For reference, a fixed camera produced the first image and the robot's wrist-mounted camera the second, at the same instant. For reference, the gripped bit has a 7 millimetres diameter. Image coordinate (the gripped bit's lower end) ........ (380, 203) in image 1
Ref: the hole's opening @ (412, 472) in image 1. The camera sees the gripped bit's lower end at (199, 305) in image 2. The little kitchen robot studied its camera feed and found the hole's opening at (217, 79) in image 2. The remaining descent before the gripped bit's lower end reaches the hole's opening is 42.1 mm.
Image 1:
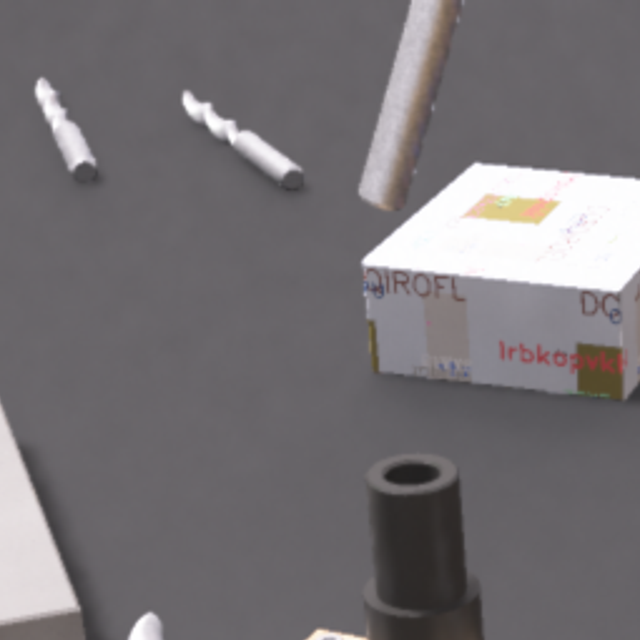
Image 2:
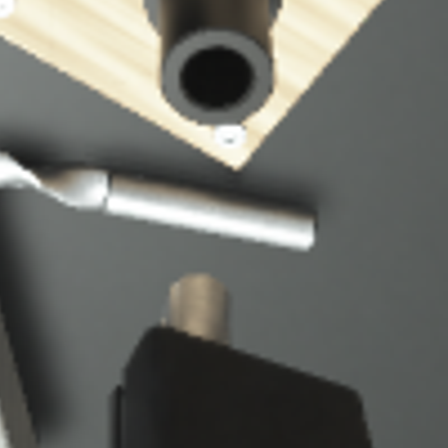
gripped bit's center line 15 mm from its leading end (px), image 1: (408, 105)
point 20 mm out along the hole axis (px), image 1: (402, 351)
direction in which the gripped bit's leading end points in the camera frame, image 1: [-0.34, 0.88, 0.34]
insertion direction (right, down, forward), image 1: [-0.02, 0.86, 0.50]
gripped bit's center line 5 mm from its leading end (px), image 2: (197, 321)
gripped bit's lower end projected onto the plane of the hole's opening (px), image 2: (192, 87)
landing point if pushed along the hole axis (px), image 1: (402, 464)

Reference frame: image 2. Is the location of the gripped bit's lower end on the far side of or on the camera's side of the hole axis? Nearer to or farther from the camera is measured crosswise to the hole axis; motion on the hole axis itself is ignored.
far side

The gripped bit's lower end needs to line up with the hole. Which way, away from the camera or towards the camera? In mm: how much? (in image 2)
1 mm towards

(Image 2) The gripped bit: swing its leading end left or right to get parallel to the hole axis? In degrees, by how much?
3° left

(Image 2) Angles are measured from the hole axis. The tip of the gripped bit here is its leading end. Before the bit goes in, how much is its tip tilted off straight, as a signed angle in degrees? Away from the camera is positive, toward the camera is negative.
+20°

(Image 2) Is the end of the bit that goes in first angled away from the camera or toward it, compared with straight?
away
